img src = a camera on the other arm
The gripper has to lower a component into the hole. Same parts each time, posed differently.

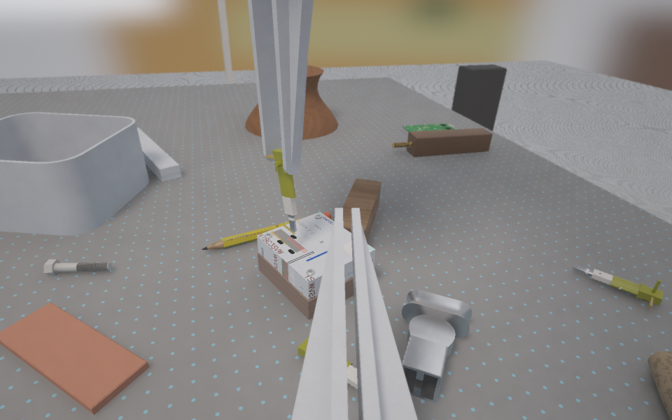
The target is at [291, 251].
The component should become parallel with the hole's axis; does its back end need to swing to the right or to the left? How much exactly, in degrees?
6° right
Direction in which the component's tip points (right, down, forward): [0.10, 0.91, 0.40]

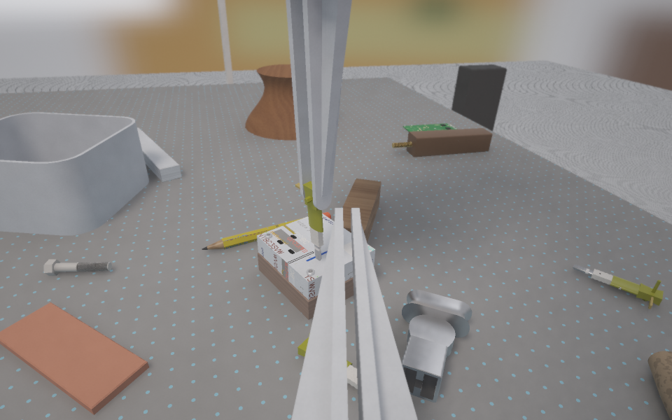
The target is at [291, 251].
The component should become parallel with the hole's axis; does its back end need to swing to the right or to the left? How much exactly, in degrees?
4° right
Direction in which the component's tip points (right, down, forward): [0.04, 0.83, 0.55]

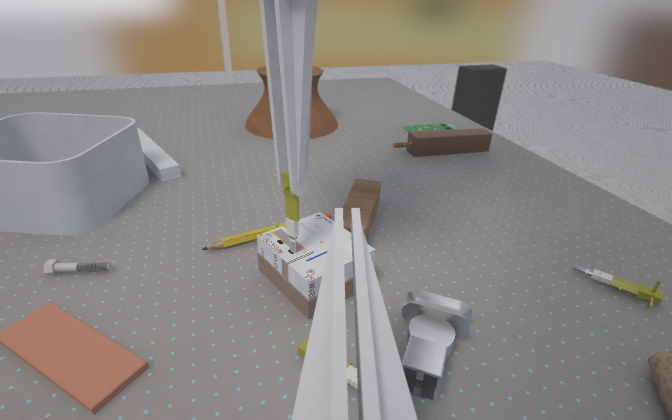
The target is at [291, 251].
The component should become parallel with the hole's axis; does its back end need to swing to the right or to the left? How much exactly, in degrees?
0°
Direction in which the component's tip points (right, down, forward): [-0.02, 0.91, 0.41]

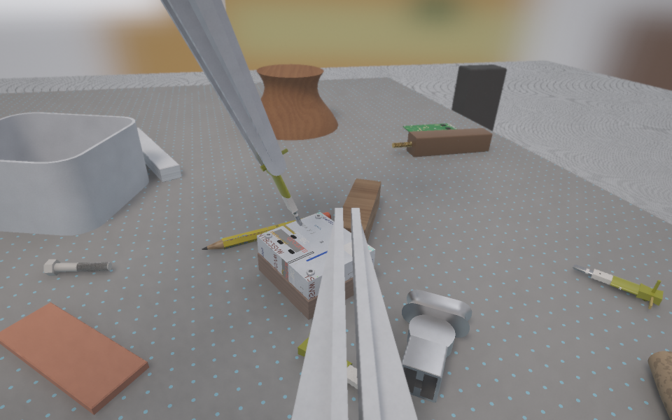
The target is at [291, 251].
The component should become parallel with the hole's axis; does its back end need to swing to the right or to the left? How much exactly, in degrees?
20° right
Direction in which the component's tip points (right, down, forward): [0.31, 0.75, 0.58]

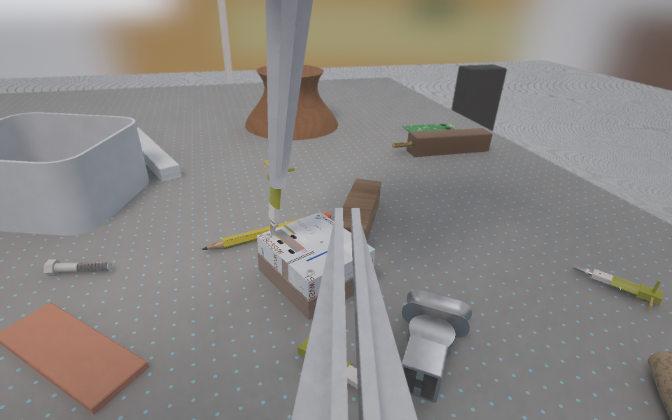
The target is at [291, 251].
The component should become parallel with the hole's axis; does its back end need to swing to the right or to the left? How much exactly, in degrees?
6° left
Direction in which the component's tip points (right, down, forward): [-0.14, 0.81, 0.57]

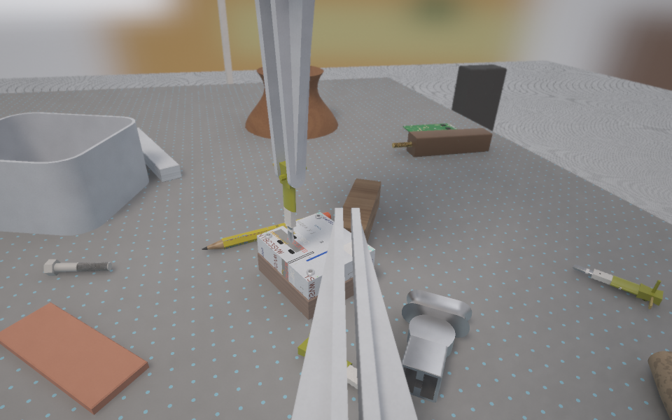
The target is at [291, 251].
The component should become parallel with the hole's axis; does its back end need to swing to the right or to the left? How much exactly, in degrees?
0°
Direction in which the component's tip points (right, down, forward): [-0.03, 0.87, 0.50]
